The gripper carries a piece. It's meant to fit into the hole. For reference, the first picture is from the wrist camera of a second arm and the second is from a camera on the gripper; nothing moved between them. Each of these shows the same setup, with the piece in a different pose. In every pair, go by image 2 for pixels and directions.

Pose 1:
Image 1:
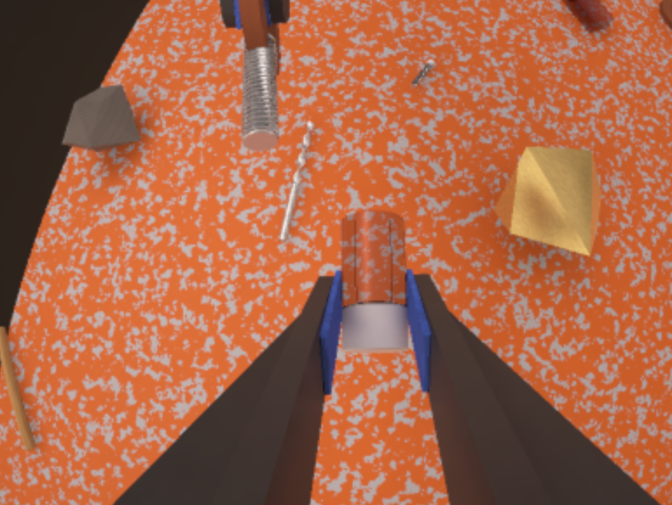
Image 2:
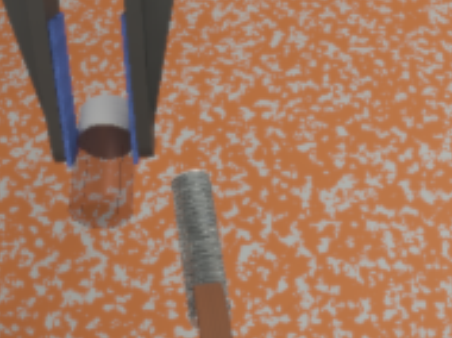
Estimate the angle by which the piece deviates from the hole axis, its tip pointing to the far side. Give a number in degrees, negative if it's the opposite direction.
-3
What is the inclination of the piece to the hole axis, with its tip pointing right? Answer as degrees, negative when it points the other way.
-7
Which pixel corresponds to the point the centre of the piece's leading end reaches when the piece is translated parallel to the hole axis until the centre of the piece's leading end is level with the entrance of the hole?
[190, 143]

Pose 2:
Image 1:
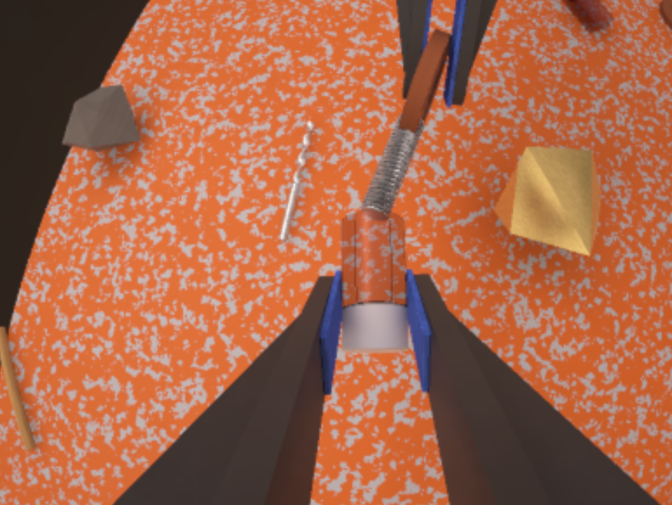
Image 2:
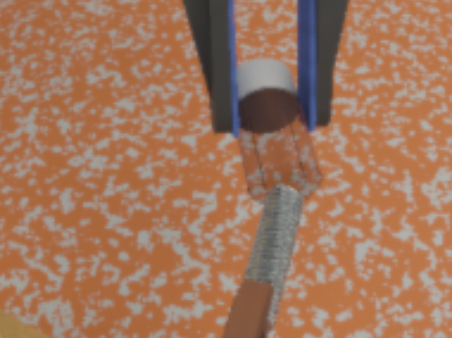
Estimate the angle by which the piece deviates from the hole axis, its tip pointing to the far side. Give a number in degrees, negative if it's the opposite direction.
+6
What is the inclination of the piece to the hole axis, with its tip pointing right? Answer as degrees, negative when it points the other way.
+21
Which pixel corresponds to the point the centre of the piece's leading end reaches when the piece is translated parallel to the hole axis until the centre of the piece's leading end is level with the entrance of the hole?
[283, 190]

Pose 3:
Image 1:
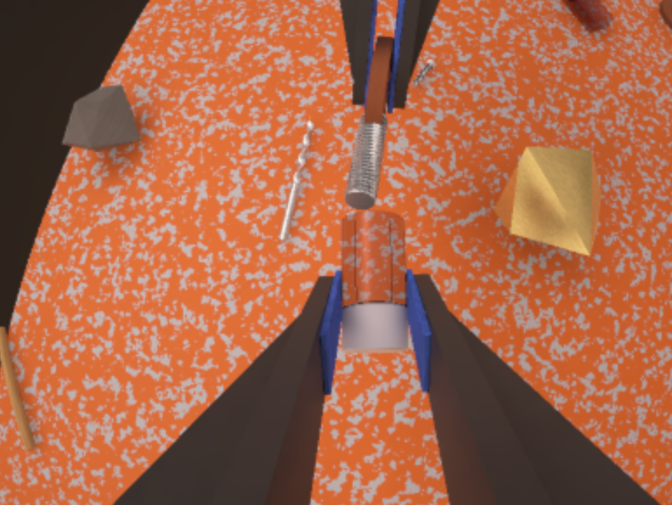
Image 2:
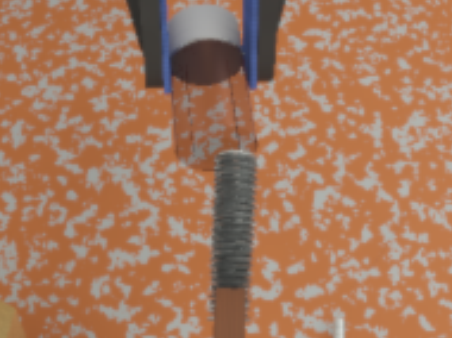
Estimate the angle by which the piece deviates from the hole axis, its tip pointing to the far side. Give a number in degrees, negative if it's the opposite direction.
-15
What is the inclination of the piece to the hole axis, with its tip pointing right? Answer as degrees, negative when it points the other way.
+10
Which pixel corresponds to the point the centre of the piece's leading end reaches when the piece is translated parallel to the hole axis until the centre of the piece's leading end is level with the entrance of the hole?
[234, 138]
